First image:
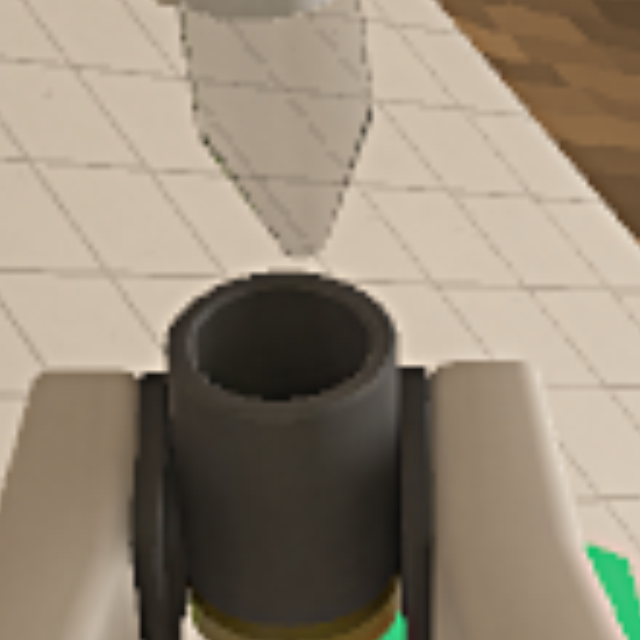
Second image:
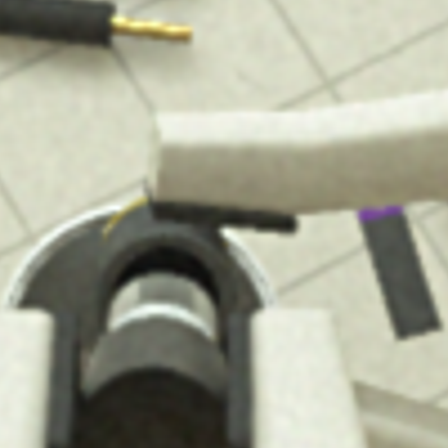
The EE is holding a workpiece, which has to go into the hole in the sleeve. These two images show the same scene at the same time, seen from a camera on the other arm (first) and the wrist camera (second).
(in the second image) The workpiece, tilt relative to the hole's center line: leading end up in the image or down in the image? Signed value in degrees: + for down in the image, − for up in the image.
-4

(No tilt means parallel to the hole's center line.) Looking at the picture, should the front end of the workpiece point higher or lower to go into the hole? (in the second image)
lower

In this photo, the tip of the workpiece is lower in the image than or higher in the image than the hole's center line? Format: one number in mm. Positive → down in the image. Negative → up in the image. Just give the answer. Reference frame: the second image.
-1.7

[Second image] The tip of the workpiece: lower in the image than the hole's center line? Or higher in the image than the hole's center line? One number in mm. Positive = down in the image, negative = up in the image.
-1.7
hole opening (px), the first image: (281, 339)
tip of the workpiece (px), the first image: (303, 245)
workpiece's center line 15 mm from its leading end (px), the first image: (273, 31)
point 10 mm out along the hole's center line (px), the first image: (274, 209)
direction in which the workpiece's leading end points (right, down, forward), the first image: [0.09, 0.74, 0.66]
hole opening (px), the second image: (165, 299)
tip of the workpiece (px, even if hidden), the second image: (165, 298)
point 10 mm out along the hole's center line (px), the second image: (166, 322)
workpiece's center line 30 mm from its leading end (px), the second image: (156, 401)
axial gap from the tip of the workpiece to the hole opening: 7.0 mm
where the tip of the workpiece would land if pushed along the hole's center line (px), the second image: (164, 283)
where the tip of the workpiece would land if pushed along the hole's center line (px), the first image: (307, 335)
